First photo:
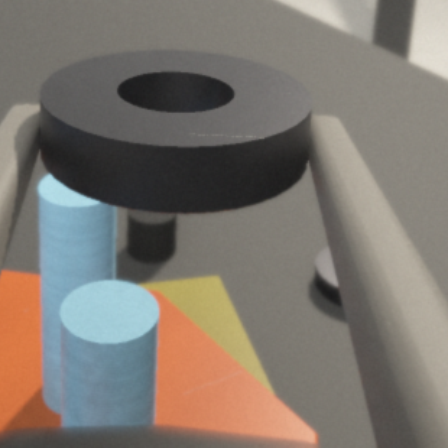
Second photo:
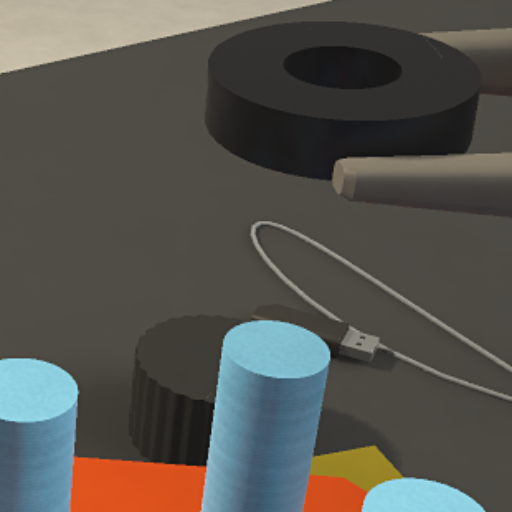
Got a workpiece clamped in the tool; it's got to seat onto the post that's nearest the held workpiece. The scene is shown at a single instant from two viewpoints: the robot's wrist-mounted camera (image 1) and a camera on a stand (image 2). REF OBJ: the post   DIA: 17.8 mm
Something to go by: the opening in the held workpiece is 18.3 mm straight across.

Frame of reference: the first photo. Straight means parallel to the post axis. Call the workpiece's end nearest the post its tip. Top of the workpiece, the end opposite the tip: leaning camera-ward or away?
Away
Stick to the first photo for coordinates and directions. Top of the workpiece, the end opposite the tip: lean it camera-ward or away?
Camera-ward
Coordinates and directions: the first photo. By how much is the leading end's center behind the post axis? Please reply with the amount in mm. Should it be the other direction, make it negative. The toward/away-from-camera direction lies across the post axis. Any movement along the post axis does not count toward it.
-7.9
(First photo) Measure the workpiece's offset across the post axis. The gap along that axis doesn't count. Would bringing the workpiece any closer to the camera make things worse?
Yes
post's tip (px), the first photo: (109, 310)
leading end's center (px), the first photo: (173, 150)
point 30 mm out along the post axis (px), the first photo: (111, 160)
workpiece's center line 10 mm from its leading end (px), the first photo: (175, 91)
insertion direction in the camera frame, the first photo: [-0.03, 0.95, 0.31]
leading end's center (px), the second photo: (335, 125)
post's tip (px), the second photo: (276, 348)
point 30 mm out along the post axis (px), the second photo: (301, 188)
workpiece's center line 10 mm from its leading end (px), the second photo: (342, 67)
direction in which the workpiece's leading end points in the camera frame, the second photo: [0.03, 0.87, 0.50]
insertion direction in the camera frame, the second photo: [-0.02, 0.87, 0.49]
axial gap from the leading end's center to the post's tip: 36.2 mm
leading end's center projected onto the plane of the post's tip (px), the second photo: (304, 315)
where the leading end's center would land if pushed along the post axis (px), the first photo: (167, 340)
